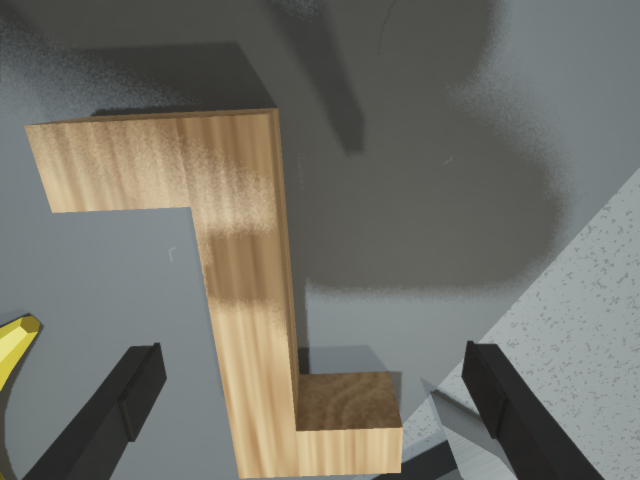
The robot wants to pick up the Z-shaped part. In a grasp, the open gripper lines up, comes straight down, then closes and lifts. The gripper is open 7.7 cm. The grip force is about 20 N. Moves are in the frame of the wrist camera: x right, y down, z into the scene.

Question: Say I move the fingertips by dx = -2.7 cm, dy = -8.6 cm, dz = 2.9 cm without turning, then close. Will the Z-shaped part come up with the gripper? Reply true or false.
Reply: false
